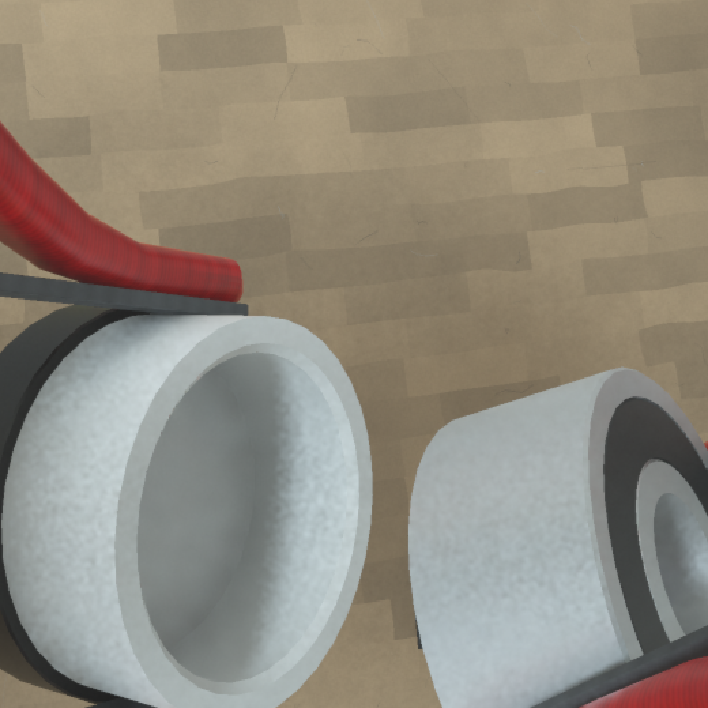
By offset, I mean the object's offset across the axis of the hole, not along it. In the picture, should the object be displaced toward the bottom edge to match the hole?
No

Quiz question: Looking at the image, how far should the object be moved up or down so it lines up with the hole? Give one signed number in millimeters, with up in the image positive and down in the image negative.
+4.7 mm

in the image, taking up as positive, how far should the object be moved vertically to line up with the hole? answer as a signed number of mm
+4.7 mm

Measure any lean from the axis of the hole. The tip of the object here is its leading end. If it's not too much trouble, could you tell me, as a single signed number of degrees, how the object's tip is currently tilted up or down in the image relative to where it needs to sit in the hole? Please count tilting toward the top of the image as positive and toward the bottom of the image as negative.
-20°

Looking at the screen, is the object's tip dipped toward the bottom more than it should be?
Yes

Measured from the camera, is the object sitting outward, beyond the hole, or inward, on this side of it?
Inward

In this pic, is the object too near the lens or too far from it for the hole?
Too near

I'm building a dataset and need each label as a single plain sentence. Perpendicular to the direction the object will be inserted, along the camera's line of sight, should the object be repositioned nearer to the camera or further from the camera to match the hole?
It should be repositioned further from the camera.
